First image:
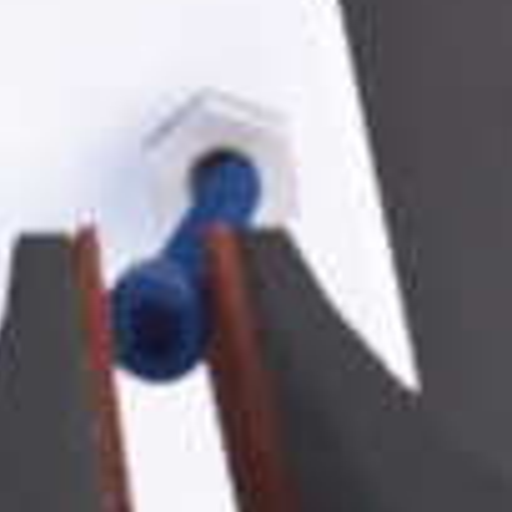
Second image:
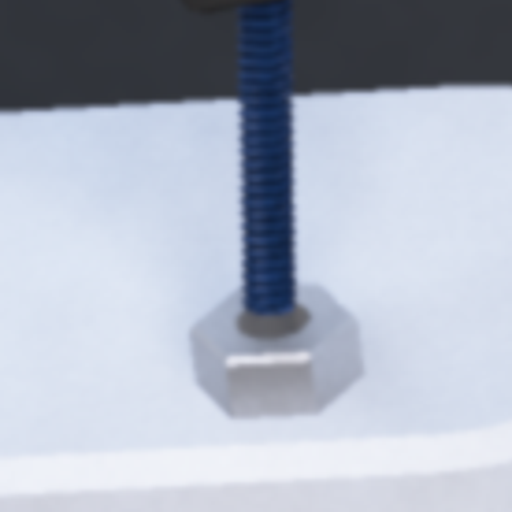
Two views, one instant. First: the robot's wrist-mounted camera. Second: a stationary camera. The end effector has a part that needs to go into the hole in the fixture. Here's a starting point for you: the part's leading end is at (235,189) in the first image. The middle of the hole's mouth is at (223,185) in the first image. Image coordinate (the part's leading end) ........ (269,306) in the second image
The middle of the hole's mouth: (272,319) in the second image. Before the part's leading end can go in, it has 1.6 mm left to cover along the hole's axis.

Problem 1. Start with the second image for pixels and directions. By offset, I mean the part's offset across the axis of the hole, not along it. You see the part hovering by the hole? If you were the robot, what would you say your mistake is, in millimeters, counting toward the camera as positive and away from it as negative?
+0.8 mm
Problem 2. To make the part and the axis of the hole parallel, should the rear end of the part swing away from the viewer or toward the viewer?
Toward
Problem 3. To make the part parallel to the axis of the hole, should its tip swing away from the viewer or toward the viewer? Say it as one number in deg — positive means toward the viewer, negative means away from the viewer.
-9
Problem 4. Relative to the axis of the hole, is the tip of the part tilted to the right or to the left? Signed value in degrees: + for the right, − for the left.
-5
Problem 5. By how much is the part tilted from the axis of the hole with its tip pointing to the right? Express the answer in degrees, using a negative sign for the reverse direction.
-5
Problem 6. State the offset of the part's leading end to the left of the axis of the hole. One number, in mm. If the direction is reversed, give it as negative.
0.1
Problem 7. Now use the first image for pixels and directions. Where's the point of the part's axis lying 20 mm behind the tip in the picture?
(186,271)
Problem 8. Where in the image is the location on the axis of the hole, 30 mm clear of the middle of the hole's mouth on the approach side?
(235,345)
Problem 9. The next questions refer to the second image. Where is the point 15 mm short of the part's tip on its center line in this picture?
(266,105)
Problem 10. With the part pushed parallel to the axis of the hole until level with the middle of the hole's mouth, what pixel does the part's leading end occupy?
(271,325)
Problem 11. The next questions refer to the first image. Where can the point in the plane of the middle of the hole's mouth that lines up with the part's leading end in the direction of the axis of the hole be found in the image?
(235,183)
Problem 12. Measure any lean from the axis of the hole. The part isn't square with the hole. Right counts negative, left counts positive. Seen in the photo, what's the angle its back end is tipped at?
10°
